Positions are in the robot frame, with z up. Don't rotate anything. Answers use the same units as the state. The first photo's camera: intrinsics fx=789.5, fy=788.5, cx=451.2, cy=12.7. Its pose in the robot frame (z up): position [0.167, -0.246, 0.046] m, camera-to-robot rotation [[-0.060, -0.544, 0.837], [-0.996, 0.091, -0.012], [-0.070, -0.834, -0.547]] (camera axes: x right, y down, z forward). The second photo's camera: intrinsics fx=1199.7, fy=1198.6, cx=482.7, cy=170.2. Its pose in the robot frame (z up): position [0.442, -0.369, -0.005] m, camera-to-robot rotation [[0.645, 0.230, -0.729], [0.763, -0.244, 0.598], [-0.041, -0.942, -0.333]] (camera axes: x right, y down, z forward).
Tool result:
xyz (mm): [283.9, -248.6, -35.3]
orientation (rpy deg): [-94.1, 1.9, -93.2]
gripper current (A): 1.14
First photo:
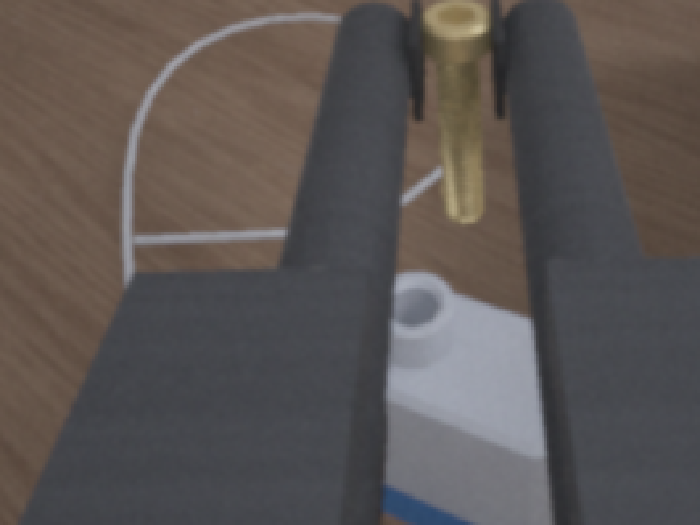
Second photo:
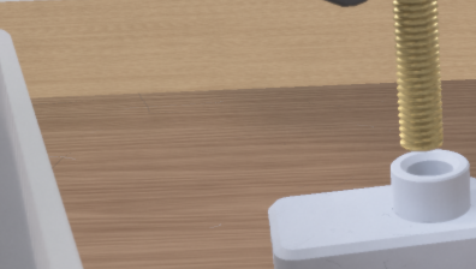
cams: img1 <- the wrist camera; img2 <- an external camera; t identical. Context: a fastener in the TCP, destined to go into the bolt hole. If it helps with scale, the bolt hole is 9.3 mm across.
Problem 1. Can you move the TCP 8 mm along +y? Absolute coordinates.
[283.9, -240.6, -35.3]
